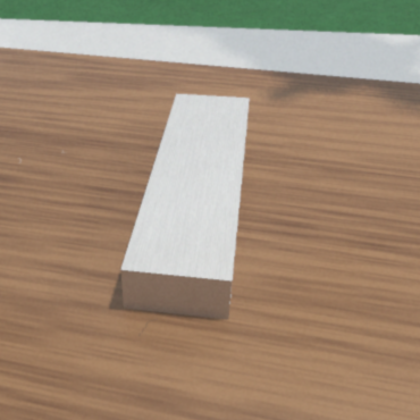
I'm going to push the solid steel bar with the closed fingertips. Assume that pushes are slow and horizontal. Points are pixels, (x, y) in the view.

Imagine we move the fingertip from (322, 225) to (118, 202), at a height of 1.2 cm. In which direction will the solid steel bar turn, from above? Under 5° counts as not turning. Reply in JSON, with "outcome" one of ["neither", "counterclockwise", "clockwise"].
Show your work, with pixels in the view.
In the view, it goes mostly left.
The center of mass is at (197, 184). Projected to the push's height, it's at (197, 179).
The push's line passes below the center of mass.
Pushing left, below the center of mass, turns it clockwise.
Answer: {"outcome": "clockwise"}
